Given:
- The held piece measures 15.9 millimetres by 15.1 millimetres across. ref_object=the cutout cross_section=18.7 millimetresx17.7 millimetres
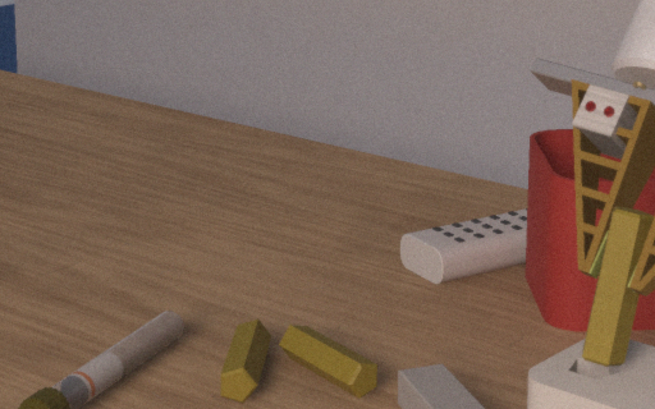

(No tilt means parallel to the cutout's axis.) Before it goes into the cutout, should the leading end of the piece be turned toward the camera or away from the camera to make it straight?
away

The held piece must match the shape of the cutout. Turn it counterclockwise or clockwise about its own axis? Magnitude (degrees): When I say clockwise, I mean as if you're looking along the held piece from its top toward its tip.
Clockwise, 14°

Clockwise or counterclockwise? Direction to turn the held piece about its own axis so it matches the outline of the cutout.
Clockwise

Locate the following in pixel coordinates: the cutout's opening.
(594, 367)

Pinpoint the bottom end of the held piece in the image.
(600, 361)

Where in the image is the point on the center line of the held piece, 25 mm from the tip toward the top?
(615, 292)

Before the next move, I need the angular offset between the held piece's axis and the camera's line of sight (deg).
78°

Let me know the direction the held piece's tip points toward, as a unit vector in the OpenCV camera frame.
[-0.21, 0.98, 0.05]

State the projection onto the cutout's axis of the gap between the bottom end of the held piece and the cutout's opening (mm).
3.2 mm

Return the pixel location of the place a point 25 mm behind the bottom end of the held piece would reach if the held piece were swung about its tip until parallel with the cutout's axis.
(603, 294)

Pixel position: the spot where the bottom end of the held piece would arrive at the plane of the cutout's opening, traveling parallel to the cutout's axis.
(600, 369)
